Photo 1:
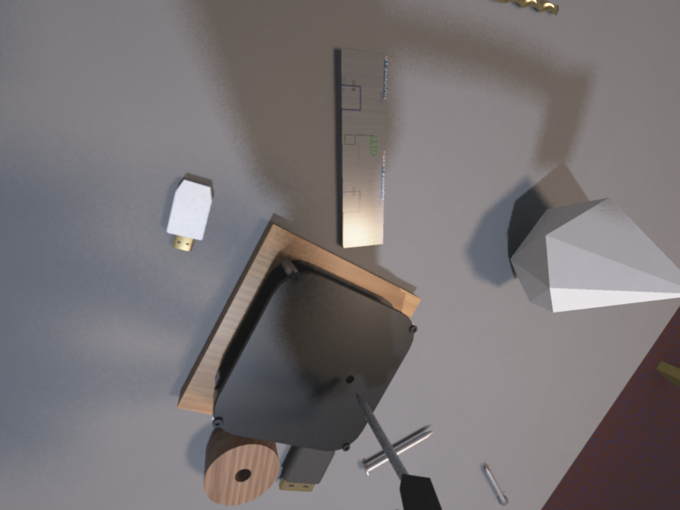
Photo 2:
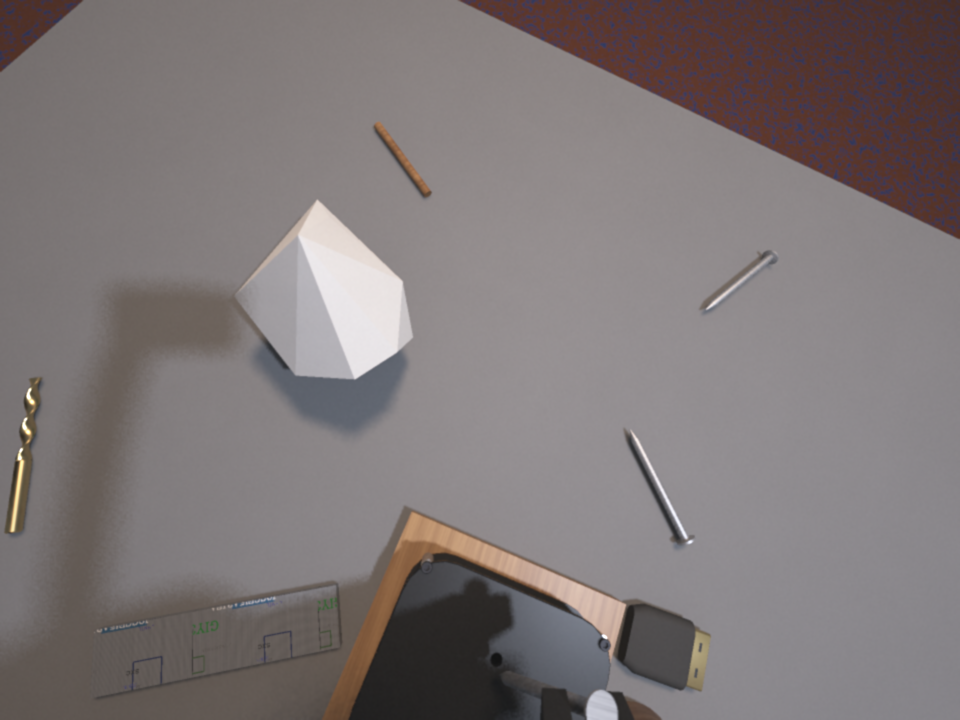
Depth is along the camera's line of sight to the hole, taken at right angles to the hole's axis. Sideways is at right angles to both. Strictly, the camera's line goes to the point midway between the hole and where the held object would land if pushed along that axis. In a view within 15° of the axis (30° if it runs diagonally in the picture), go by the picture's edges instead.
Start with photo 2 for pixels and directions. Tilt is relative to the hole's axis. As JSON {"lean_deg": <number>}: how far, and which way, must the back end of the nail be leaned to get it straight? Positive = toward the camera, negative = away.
{"lean_deg": -5}

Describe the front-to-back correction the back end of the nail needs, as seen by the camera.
Leaning away from the camera

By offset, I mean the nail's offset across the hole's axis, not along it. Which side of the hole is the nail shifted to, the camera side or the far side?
The far side, 1.0 mm.

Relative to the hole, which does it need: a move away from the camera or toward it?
toward

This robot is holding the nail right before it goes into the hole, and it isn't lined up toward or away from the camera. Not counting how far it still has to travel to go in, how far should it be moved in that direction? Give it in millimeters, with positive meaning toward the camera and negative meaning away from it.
+1.0 mm

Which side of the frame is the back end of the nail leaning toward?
Right
